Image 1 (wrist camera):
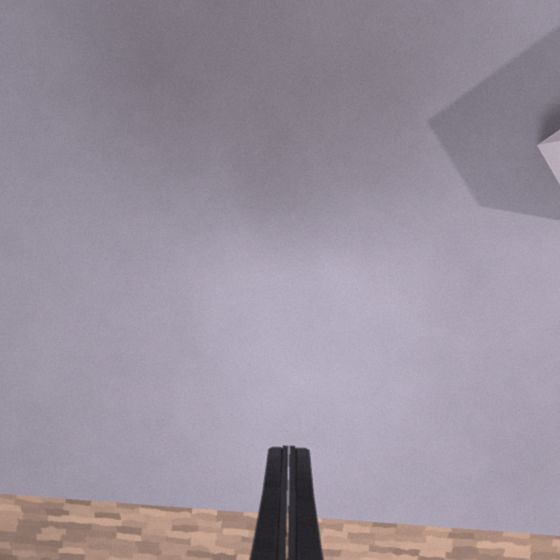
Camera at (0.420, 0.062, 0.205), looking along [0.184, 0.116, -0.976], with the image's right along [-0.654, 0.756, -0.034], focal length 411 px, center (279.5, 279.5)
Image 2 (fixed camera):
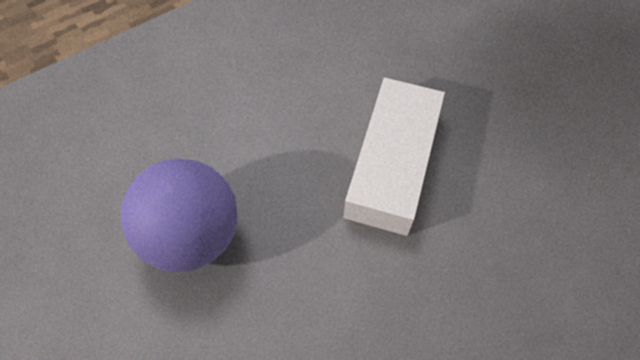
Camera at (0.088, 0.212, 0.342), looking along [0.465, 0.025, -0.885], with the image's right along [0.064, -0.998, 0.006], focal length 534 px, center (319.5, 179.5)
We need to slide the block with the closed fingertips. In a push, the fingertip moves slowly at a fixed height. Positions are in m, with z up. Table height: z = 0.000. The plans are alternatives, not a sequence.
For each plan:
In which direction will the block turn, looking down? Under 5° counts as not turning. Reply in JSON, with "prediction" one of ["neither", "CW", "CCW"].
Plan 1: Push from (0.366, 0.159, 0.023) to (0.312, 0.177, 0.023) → {"prediction": "CCW"}
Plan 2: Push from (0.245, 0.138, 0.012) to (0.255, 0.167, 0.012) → {"prediction": "CW"}
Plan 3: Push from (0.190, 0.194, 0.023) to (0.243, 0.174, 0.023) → {"prediction": "neither"}
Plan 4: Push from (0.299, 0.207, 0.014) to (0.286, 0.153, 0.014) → {"prediction": "CW"}
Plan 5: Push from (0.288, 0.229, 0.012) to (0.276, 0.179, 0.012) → {"prediction": "CCW"}
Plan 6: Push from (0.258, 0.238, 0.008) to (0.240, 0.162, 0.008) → {"prediction": "CCW"}
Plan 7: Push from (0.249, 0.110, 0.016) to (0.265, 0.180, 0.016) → {"prediction": "CW"}
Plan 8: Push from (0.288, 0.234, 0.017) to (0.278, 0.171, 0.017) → {"prediction": "CCW"}
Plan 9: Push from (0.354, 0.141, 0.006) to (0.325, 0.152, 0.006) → {"prediction": "neither"}
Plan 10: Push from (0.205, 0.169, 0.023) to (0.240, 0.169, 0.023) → {"prediction": "neither"}
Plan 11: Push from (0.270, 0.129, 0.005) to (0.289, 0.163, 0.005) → {"prediction": "CCW"}
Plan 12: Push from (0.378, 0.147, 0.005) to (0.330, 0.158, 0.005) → {"prediction": "neither"}
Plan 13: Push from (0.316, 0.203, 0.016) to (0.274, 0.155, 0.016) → {"prediction": "CW"}
